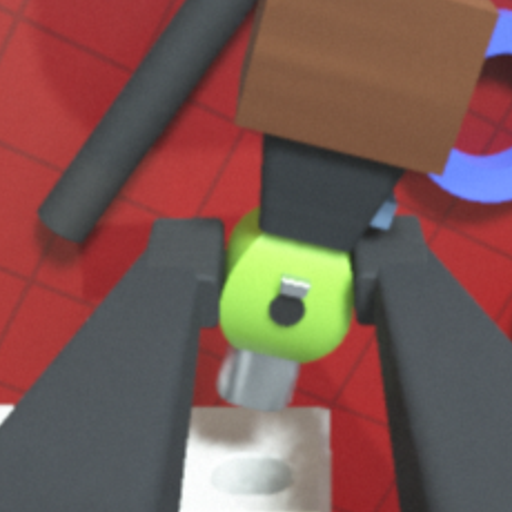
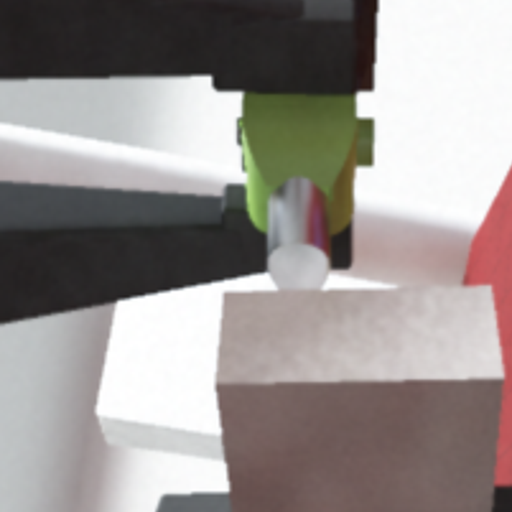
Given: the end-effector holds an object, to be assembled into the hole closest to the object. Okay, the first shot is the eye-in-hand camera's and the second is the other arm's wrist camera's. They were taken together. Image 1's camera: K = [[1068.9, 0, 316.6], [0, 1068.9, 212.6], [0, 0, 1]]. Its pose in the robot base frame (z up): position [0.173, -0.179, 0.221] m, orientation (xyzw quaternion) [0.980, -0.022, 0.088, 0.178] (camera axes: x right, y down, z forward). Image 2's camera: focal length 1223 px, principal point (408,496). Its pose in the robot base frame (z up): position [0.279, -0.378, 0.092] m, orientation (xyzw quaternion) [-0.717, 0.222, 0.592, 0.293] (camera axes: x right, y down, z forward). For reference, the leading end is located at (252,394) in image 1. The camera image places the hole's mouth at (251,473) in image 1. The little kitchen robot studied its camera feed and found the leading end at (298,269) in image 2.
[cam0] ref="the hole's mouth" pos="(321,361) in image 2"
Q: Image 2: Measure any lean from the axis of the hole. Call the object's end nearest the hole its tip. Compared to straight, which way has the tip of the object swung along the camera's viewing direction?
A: Away from the camera
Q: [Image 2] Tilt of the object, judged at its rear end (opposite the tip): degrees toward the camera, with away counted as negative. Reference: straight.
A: 16°
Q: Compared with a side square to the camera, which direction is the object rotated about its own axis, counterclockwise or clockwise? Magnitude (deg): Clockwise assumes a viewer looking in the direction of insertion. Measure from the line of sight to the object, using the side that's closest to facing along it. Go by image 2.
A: 2° clockwise
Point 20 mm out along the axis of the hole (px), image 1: (247,359)
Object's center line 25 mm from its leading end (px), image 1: (299,238)
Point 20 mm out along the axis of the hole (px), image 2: (322,255)
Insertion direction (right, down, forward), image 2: [0.04, 0.74, -0.67]
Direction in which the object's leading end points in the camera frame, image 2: [0.03, 0.89, -0.45]
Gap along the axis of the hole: 16.1 mm
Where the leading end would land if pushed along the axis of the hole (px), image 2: (296,356)
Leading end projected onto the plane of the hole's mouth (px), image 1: (255,486)
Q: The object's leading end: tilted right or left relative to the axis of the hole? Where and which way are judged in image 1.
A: Left
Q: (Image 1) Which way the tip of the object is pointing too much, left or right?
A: It points too much to the left.
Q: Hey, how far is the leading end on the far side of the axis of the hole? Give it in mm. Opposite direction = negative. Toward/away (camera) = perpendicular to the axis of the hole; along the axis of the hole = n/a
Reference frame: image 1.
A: -2.9
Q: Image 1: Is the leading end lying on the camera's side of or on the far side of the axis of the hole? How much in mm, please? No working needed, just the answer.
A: 2.9 mm to the camera's side
